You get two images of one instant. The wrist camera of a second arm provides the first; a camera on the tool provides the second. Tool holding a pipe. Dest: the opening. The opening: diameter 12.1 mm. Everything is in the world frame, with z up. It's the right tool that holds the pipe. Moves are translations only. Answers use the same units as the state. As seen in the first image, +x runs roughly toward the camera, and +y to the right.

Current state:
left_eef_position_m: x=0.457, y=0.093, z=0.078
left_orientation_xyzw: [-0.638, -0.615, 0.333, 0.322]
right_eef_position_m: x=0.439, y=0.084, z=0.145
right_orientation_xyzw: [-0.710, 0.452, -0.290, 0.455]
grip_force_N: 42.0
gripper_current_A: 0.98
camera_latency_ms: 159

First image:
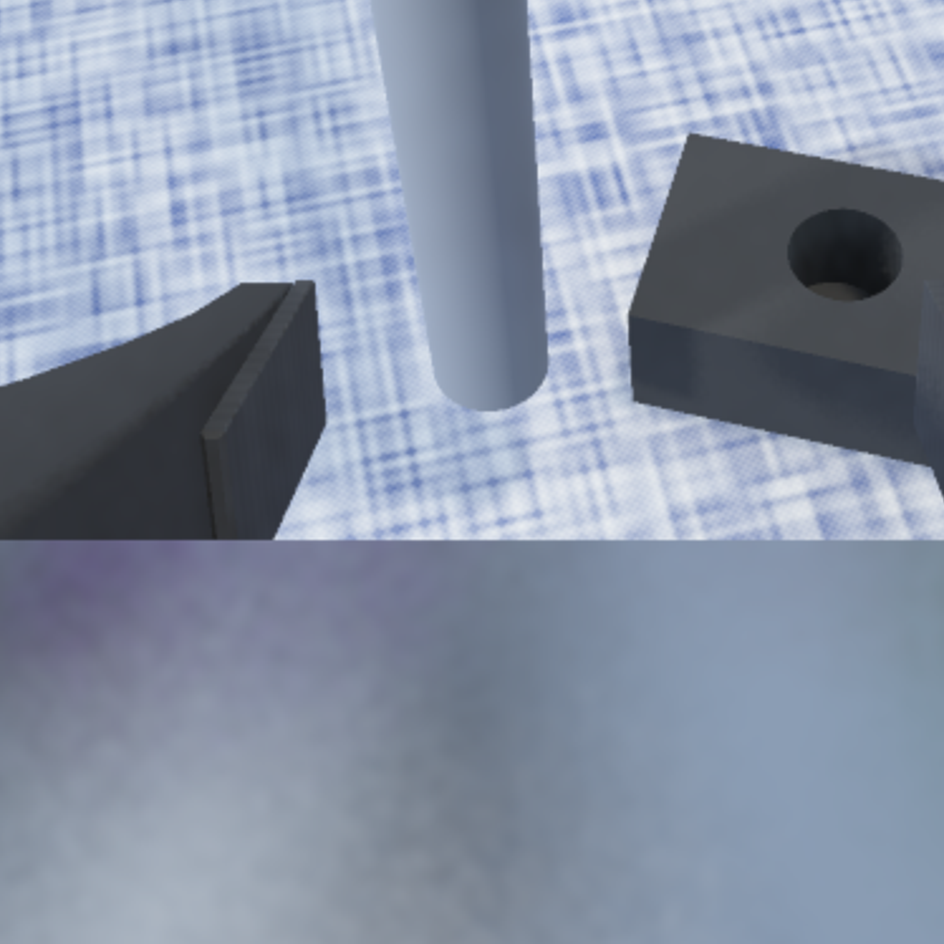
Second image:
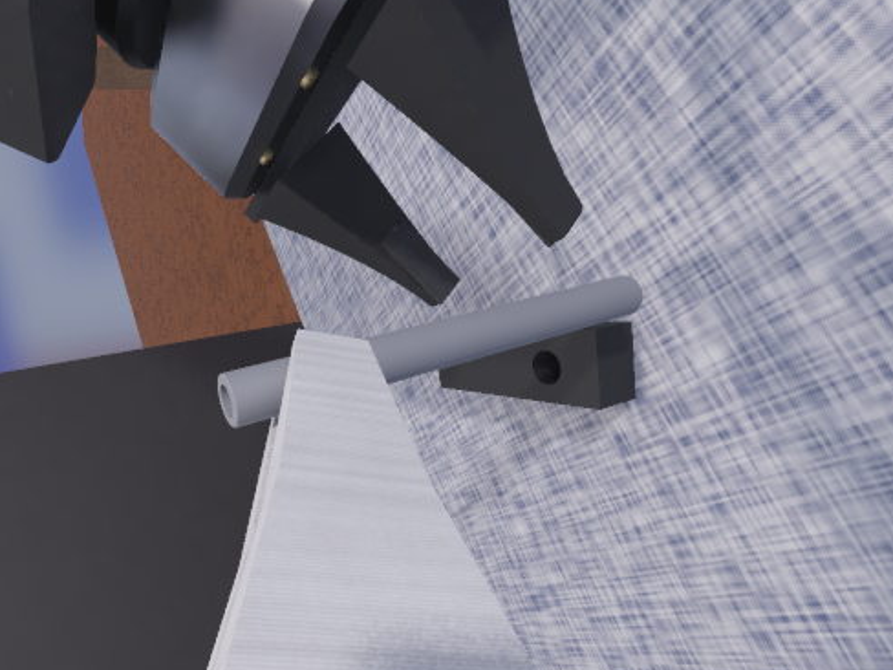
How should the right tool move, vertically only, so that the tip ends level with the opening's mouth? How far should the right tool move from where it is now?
x=0.000, y=0.000, z=-0.002
